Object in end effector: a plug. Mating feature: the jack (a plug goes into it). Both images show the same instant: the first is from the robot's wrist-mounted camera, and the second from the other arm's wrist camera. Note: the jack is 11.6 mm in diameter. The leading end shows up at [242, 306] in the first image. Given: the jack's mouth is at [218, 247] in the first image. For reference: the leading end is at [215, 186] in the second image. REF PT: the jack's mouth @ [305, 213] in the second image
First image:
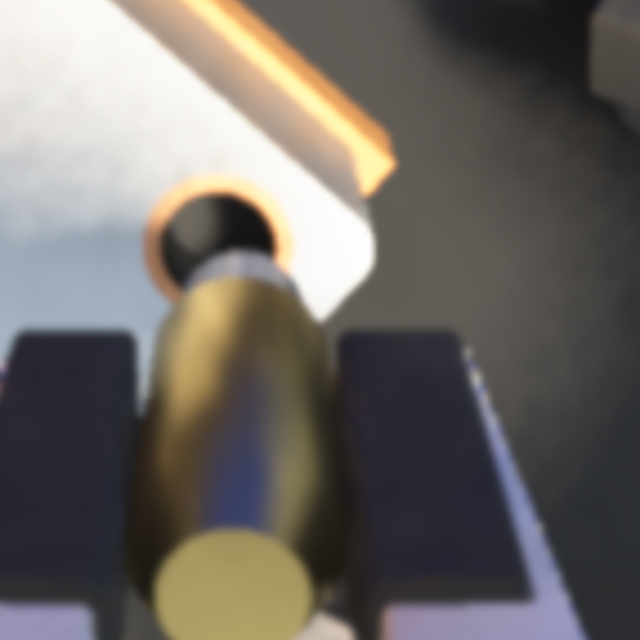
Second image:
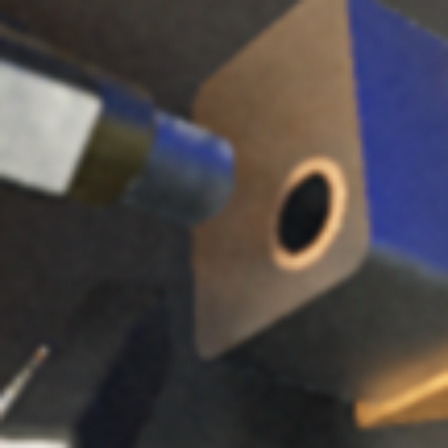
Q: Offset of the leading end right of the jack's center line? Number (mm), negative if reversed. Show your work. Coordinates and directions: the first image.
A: Leading end at [242, 306], jack at [218, 247]
Gap along the axis ≈ 15.4 mm
Pushed straight in, it lands at [245, 254]
Its miss has a component of 27.2 px right
Scale that way ≈ 10.35 px/mm
Offset = 27.2 / 10.35 = 2.6 mm
Answer: 2.6
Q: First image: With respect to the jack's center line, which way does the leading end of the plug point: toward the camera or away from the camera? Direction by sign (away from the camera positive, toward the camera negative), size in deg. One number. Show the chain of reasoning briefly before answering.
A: Leading end at [242, 306]
50 mm back along its center line: [234, 558]
If it were straight, that would be at [228, 558]
The difference has a component of 0.6 px toward the camera
At about 13.91 px/mm, that's 0.6 / 13.91 = 0.0 mm
Its back end leans asin(0.0 / 50) = 0° that way
Answer: 0
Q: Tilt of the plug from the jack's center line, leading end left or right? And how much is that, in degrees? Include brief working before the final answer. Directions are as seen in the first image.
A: Leading end at [242, 306]
50 mm back along its center line: [234, 558]
If it were straight, that would be at [228, 558]
The difference has a component of 5.6 px right
At about 15.63 px/mm, that's 5.6 / 15.63 = 0.4 mm
Its back end leans asin(0.4 / 50) = 0° that way
Answer: 0 degrees
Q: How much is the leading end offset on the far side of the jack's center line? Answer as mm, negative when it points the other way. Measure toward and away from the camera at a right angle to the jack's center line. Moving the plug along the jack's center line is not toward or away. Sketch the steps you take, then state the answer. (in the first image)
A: The first image: leading end at [242, 306], jack at [218, 247]
The second image: leading end at [215, 186], jack at [305, 213]
Let g be the gap along the axis, d the offset away from the first image's camera, and s the offset to the right in the first image
s ≈ 2.6 mm
In the first image it looks 5.0 mm out along the axis: 0.3 g + 0.96 d - 0.02 s = 5.0
In the second image it looks 11.2 mm out along the axis: 0.82 g + 0.12 d - 0.56 s = 11.2
Solving: g = 15.4 mm, d = 0.5 mm
Answer: 0.5
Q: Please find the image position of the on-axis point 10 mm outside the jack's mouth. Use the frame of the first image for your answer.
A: [215, 279]
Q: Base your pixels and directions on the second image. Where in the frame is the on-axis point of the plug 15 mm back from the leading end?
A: [110, 143]
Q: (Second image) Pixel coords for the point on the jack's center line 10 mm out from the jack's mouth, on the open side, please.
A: [243, 188]
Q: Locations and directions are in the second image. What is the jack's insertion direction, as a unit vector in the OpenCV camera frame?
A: [0.68, 0.30, 0.67]
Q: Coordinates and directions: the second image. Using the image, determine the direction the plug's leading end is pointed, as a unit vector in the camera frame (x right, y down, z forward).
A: [0.68, 0.30, 0.67]
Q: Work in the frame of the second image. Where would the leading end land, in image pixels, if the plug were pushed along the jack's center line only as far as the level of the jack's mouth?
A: [312, 225]
